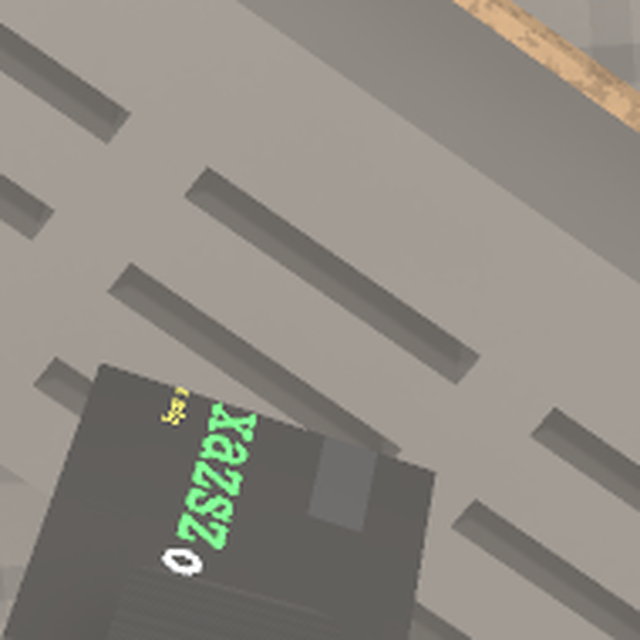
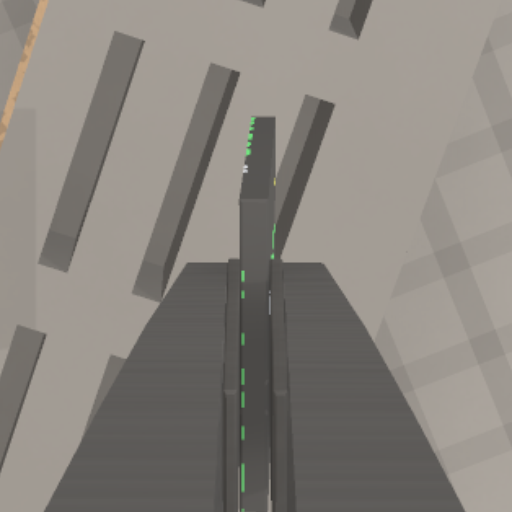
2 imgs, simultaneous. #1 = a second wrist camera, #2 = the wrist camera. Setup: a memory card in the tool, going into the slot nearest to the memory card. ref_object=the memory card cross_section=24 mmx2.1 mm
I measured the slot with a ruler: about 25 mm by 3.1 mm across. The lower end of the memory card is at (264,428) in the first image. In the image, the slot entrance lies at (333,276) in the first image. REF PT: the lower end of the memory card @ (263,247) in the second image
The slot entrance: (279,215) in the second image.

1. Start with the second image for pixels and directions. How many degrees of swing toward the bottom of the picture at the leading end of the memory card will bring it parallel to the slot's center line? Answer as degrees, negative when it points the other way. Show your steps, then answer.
Leading end at (263,247)
30 mm back along its center line: (254,351)
If it were straight, that would be at (274,359)
The difference has a component of 8.2 px toward the top of the picture
At about 12.82 px/mm, that's 8.2 / 12.82 = 0.6 mm
Its back end leans asin(0.6 / 30) = 1° that way, so its leading end points toward the bottom of the picture
So: -1
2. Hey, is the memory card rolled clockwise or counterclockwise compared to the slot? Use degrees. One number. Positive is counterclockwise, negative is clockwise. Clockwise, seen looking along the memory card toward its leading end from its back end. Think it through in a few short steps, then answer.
Across its leading end, its midline runs from (251,247) to (275,247)
Matched to the slot, that would run from (252,243) to (274,251)
So it's rolled about 19° counterclockwise
So: 19
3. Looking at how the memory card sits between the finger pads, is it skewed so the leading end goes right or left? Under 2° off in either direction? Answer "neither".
neither
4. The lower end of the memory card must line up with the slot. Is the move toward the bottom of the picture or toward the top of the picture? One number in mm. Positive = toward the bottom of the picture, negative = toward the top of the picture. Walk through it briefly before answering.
Leading end at (263,247), slot at (279,215)
Gap along the axis ≈ 20.4 mm
Pushed straight in, it lands at (257,191)
Its miss has a component of 23.8 px toward the top of the picture
Scale that way ≈ 9.68 px/mm
Offset = 23.8 / 9.68 = 2.5 mm
So: 2.5
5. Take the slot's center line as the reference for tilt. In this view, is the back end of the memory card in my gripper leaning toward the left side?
Yes
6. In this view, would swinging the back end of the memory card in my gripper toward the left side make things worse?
Yes
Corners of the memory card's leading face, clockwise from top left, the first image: (100,361), (436,470), (427,494), (92,386)
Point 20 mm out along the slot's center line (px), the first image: (308,409)
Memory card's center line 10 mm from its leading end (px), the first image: (243,509)
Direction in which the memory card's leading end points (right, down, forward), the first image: [0.11, -0.36, 0.93]
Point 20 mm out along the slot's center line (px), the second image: (287,272)
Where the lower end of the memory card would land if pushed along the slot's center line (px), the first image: (292,291)
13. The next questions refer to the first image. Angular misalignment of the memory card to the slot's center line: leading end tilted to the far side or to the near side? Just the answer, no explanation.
Near side
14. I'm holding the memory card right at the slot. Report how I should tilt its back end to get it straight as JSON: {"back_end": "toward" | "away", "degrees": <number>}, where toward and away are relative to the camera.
{"back_end": "toward", "degrees": 3}
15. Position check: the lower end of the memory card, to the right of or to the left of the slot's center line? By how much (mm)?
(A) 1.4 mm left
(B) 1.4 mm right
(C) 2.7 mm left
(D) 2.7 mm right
C
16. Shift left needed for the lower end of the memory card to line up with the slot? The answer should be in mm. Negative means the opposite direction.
-2.7
